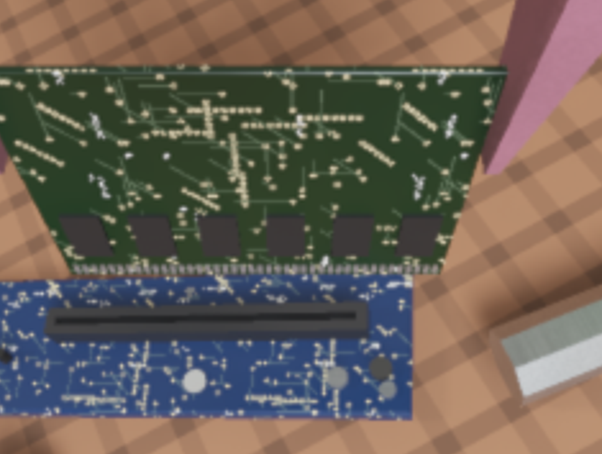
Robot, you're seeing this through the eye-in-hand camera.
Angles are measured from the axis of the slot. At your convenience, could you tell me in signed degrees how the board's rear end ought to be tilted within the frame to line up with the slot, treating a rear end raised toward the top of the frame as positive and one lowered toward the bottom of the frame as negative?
-2°

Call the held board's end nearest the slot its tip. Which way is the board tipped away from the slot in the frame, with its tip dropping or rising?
dropping

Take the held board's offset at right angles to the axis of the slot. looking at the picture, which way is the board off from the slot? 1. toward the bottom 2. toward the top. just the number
1

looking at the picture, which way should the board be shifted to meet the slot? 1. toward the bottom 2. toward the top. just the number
2

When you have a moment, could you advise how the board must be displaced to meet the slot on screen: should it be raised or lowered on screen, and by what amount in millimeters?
Raised, 3 mm

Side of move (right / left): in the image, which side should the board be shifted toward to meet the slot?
Left

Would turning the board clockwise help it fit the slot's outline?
Yes.

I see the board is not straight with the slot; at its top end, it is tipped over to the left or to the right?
It is tipped to the right.
